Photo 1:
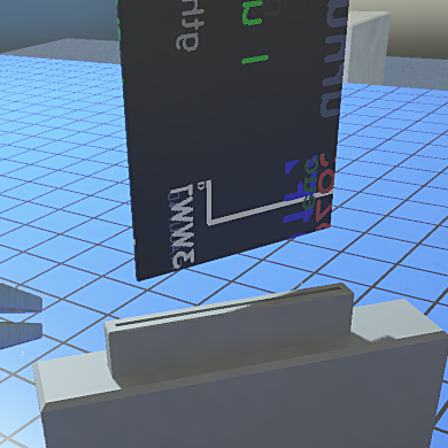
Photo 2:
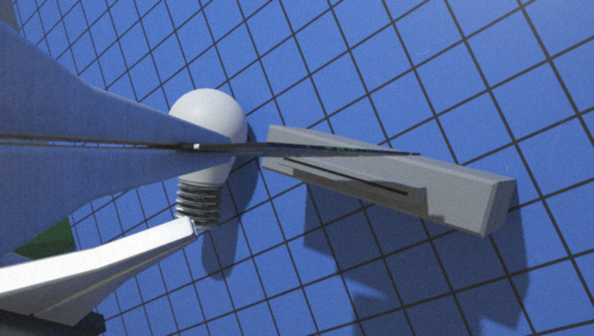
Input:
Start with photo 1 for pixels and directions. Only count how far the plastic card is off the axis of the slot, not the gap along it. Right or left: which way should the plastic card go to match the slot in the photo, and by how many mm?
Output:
Left, 1.7 mm
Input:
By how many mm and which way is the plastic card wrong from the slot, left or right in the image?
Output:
1.7 mm right
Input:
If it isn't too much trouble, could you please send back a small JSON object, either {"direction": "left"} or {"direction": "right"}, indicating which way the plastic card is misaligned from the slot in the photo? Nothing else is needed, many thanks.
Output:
{"direction": "right"}
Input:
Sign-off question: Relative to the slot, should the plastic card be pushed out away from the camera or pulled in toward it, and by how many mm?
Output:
In toward the camera, 9.8 mm
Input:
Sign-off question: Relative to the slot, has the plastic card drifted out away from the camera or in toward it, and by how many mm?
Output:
Out away from the camera, 9.8 mm
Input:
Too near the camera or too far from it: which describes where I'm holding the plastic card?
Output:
Too far from it.
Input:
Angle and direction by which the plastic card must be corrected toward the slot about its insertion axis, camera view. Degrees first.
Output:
14.2° clockwise
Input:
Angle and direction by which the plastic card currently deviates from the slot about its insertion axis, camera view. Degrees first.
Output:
14.2° counterclockwise
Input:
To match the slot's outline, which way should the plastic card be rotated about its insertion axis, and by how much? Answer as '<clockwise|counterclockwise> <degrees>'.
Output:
clockwise 14.2
